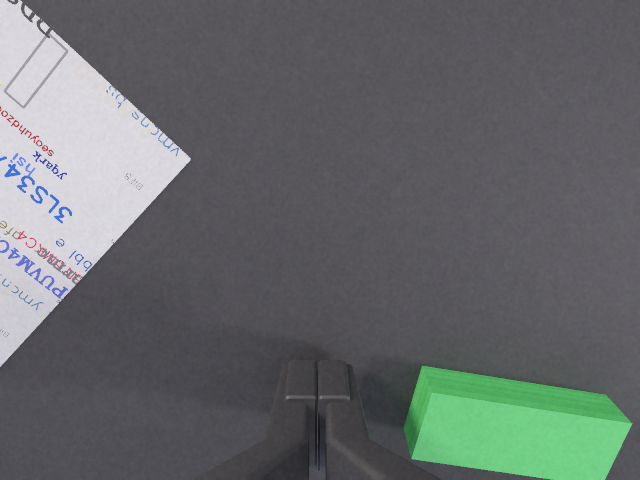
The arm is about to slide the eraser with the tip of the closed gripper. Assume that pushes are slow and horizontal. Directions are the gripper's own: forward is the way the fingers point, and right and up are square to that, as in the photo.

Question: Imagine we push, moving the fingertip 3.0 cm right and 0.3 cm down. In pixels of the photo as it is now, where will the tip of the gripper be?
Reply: [428, 403]

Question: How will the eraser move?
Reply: It slides along with almost no turn.
